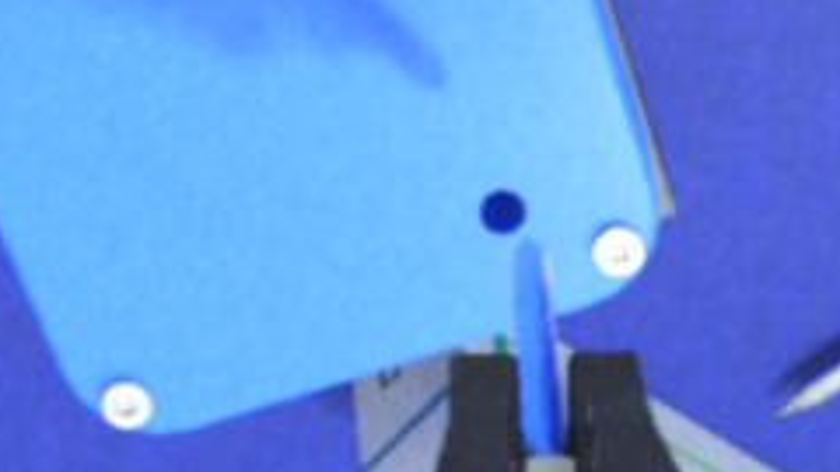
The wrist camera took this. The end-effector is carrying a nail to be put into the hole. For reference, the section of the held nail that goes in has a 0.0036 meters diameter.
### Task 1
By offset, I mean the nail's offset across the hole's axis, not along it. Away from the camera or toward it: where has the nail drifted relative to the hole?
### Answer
Toward it
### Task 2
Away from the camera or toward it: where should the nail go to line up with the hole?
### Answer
Away from it
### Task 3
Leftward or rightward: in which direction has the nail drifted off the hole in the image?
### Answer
Rightward
